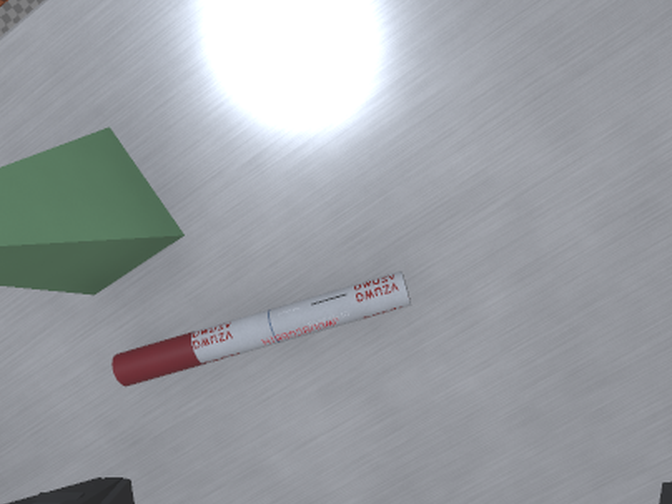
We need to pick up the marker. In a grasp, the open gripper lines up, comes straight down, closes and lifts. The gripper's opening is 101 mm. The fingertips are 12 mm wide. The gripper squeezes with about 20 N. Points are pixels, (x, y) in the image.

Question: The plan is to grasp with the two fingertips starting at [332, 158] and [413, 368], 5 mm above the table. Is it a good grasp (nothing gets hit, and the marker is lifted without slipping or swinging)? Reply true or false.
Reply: true
